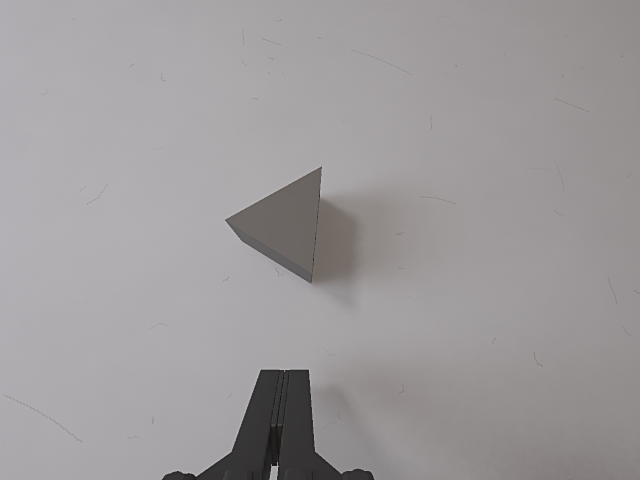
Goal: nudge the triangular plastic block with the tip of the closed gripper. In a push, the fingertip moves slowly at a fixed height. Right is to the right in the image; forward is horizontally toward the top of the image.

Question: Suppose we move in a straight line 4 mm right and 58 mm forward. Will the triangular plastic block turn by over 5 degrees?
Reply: Yes

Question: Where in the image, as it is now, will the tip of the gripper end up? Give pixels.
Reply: [296, 244]

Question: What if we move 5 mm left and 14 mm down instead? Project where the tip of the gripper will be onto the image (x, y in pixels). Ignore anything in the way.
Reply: [275, 380]

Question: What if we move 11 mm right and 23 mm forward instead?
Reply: [312, 326]
